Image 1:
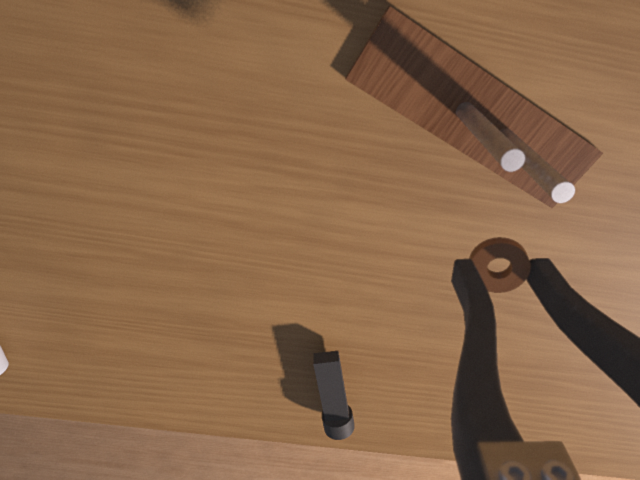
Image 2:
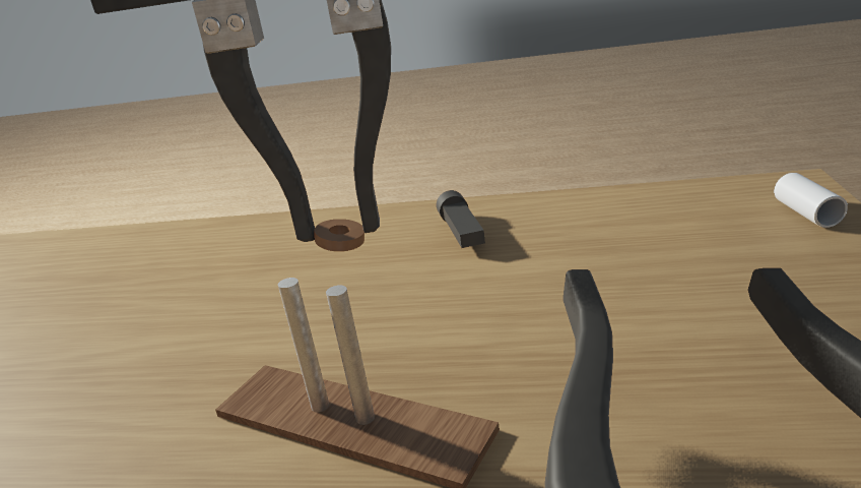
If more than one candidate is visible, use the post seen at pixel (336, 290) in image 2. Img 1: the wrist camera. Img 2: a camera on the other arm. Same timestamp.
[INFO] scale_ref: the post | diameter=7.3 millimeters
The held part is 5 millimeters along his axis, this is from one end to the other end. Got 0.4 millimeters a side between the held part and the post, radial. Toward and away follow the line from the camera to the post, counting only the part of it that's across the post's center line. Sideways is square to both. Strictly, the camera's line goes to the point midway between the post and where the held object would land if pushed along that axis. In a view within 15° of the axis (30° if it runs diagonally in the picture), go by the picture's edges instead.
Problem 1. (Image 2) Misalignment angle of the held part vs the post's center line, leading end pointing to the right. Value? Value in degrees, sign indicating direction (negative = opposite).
-10
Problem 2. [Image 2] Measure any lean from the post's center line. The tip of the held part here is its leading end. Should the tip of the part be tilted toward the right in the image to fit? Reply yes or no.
yes
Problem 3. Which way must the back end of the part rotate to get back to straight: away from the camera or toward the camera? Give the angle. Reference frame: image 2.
Away from the camera, 4°
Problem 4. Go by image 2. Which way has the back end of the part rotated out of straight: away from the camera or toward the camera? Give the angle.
Toward the camera, 4°
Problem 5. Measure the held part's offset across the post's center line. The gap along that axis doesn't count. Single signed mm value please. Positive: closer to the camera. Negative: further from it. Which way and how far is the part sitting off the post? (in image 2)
-36.0
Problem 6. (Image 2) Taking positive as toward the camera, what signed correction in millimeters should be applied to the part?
+36.0 mm
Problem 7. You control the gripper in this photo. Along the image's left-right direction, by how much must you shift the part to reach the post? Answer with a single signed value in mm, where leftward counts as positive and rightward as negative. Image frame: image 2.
+5.2 mm
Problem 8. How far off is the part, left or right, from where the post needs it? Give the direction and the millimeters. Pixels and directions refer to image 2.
5.2 mm right
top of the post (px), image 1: (513, 160)
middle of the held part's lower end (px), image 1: (497, 261)
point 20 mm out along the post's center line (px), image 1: (537, 186)
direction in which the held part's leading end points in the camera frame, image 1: [0.18, -0.46, 0.87]
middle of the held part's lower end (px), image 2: (339, 240)
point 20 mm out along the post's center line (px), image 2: (324, 239)
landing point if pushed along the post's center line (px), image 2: (340, 245)
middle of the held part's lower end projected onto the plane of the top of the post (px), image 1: (495, 258)
